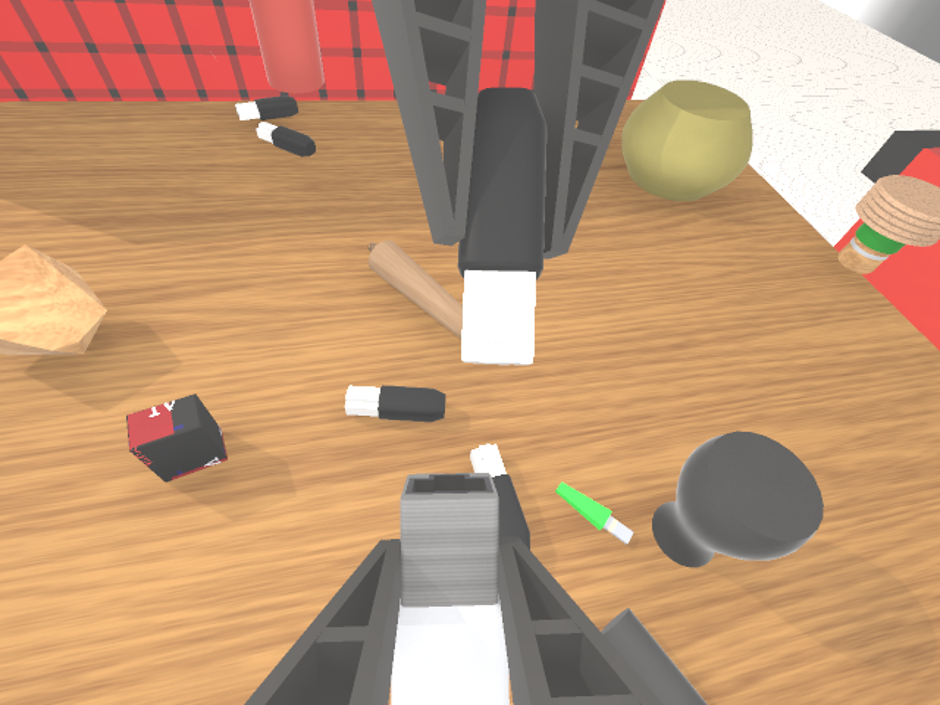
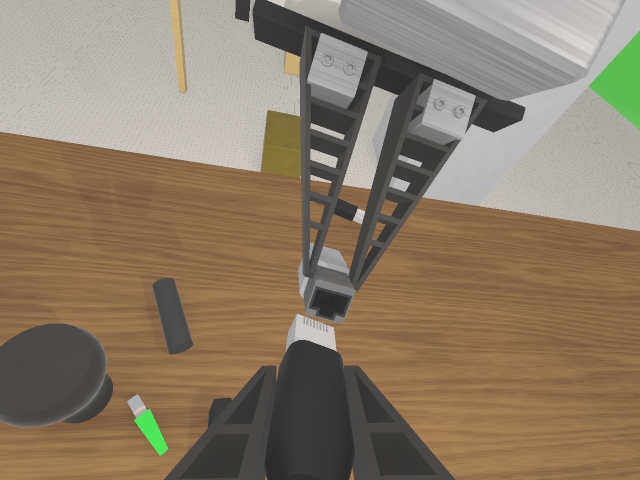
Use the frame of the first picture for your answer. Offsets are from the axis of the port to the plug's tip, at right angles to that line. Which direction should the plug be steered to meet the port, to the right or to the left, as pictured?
It should be steered to the left.

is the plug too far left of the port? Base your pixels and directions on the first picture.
no

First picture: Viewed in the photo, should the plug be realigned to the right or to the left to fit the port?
Left

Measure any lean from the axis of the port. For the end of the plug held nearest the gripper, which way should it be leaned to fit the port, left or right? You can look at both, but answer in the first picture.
left

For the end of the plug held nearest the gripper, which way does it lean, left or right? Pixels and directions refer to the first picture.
right

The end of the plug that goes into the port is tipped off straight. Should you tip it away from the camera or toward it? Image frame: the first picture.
away

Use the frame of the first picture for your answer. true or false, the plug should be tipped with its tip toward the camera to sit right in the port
false

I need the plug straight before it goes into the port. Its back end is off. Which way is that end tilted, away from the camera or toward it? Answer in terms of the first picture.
Away from the camera.

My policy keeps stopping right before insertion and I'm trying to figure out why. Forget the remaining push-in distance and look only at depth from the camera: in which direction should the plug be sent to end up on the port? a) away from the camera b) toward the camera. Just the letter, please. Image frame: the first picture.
b
